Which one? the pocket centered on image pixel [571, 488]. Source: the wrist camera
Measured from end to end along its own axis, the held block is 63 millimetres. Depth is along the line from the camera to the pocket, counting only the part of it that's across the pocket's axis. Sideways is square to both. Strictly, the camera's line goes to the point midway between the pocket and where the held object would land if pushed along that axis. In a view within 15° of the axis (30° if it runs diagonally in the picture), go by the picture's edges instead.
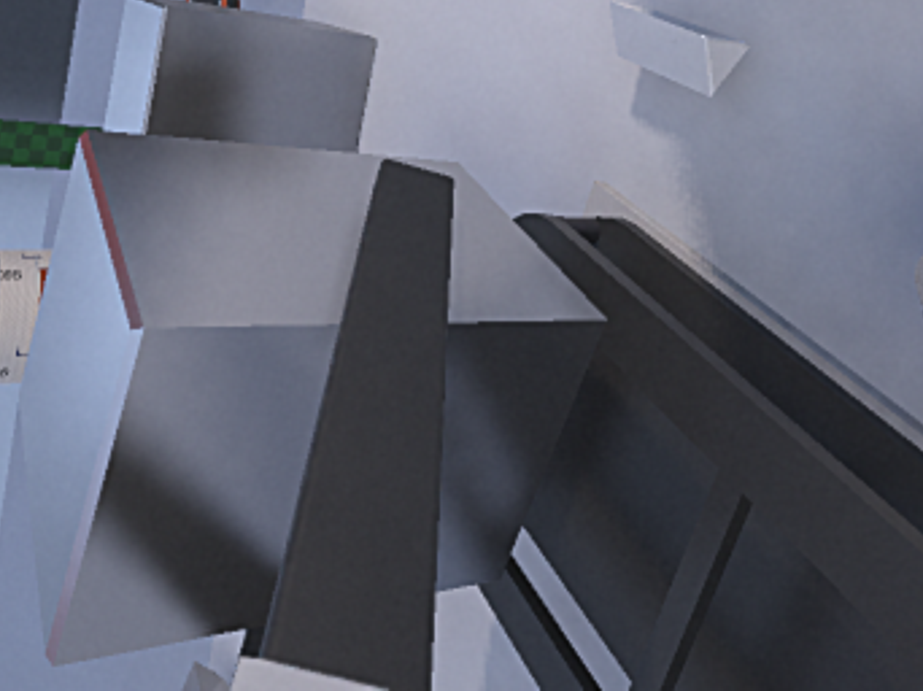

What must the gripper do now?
Twist the held block 2 deg anticlockwise, as seen from its tail end. Shift the held block 21.4 mm toward the bottom of the picture. Then guide it straight in.
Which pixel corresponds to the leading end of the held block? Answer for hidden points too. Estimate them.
(482, 353)
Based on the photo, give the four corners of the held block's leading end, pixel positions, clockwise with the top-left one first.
(463, 170), (605, 321), (504, 568), (391, 377)
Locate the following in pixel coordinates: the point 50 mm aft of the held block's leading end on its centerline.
(171, 365)
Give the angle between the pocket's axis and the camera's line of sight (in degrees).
52 deg
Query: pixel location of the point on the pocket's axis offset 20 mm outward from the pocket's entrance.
(467, 504)
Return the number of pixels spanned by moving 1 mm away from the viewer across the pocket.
3.9
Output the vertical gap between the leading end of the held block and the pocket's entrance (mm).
14.9 mm
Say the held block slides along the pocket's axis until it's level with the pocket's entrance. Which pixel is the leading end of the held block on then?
(555, 349)
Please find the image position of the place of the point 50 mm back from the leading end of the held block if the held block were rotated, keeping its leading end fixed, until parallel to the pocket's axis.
(171, 368)
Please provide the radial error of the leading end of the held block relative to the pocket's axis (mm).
21.4 mm
